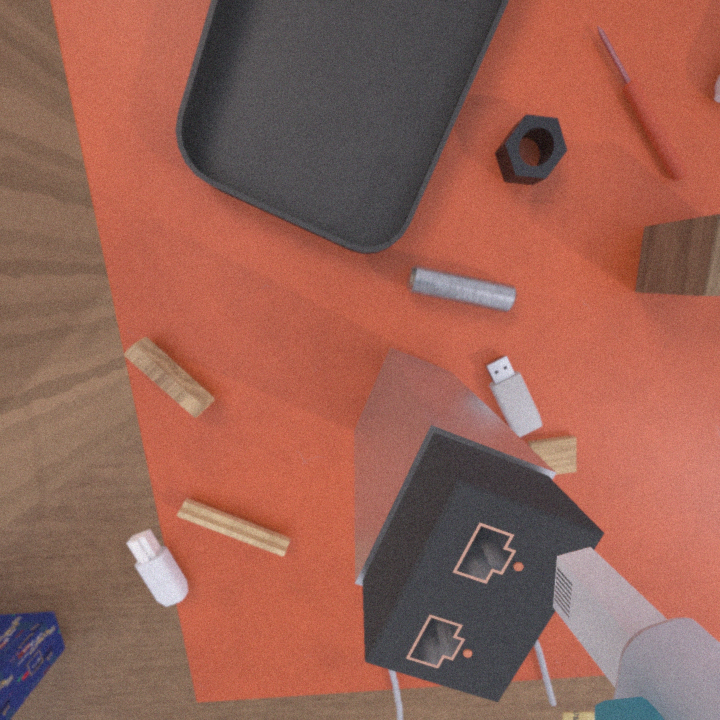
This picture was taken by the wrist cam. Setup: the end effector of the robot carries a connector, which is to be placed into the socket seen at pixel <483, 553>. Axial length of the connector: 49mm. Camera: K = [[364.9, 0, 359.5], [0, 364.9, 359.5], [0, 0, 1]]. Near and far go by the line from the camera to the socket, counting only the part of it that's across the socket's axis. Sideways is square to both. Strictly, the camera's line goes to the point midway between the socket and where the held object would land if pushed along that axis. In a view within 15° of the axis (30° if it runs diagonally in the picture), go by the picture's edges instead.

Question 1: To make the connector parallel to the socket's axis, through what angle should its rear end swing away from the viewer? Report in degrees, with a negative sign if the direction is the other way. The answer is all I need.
-8

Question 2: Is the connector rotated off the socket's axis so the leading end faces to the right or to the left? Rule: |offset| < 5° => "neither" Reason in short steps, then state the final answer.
Leading end at [570, 576]
20 mm back along its center line: [689, 709]
If it were straight, that would be at [664, 706]
The difference has a component of 21.4 px to the right
At about 8.26 px/mm, that's 21.4 / 8.26 = 2.6 mm
Its rear end leans asin(2.6 / 20) = 7° that way, so its leading end points to the left
=> left

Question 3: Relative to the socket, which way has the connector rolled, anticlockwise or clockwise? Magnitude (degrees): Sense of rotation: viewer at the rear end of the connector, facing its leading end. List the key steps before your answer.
Across its leading end, its midline runs from [548, 582] to [592, 570]
Matched to the socket, that would run from [551, 572] to [588, 579]
So it's rolled about 28° anticlockwise
=> anticlockwise, 28°
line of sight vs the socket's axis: 44°
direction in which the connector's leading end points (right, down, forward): [-0.20, -0.27, 0.94]
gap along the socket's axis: 12.5 mm
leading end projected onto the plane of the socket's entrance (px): [535, 528]
